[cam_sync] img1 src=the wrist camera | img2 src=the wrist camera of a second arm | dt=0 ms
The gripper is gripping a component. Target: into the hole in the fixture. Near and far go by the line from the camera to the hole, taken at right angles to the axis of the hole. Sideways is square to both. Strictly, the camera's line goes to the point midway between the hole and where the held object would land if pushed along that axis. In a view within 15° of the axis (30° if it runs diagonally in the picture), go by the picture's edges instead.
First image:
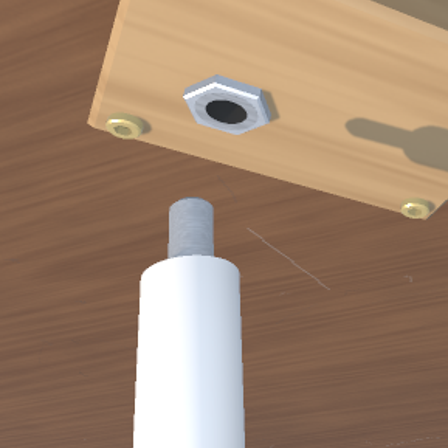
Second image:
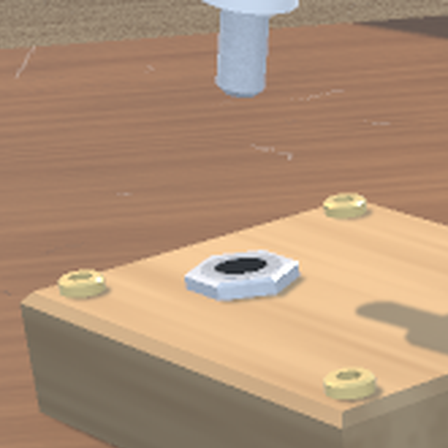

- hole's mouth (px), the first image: x=226, y=111
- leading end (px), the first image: x=191, y=204
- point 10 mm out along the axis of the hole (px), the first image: x=212, y=165
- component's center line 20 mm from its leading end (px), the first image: x=190, y=344
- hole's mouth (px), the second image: x=241, y=266
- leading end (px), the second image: x=239, y=91
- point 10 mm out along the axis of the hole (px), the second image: x=229, y=182
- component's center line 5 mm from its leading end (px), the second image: x=242, y=49
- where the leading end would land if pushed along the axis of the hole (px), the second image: x=261, y=254
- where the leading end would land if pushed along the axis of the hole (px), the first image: x=221, y=93
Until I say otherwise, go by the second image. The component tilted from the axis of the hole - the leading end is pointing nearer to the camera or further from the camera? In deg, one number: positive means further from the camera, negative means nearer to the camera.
6
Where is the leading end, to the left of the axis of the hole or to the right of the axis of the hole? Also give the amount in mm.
right, 2.5 mm
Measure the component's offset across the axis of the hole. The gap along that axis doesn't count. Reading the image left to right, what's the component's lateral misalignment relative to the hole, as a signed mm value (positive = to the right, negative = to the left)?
+2.5 mm
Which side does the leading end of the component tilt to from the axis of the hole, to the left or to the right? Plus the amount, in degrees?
left, 11°
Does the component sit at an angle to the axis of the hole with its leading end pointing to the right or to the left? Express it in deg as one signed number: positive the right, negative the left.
-11
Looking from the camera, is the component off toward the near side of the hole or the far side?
Far side
